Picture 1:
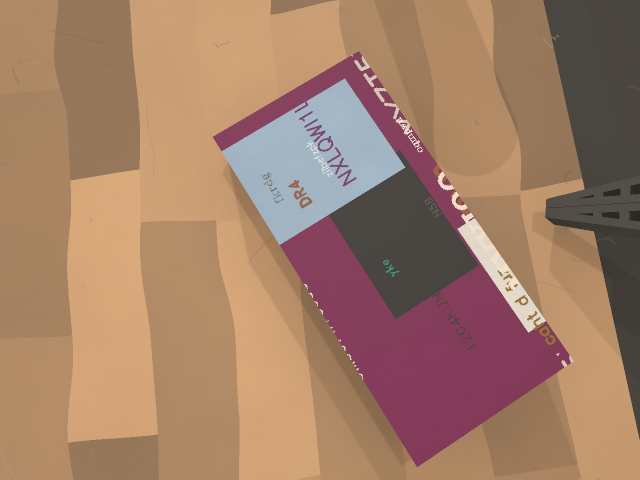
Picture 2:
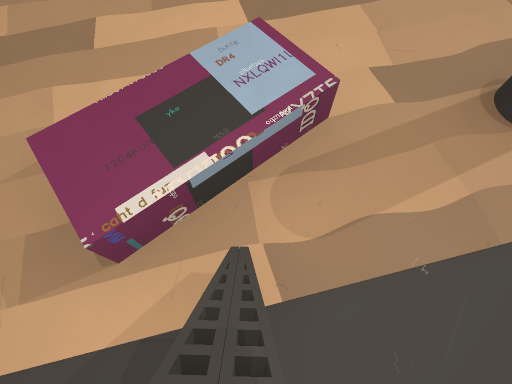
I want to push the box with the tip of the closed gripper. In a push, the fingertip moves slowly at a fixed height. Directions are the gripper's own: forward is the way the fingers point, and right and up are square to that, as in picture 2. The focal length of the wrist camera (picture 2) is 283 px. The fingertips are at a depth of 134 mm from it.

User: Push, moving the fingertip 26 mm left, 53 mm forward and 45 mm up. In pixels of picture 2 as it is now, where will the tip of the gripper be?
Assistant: (201, 137)

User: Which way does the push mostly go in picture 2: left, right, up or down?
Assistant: up

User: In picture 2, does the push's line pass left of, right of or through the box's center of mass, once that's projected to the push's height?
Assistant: Through it

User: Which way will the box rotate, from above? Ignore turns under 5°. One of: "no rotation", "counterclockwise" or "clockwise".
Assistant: no rotation

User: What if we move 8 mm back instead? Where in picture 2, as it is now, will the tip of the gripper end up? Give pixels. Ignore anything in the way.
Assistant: (238, 269)

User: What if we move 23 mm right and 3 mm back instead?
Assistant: (289, 263)

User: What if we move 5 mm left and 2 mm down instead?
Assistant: (228, 261)
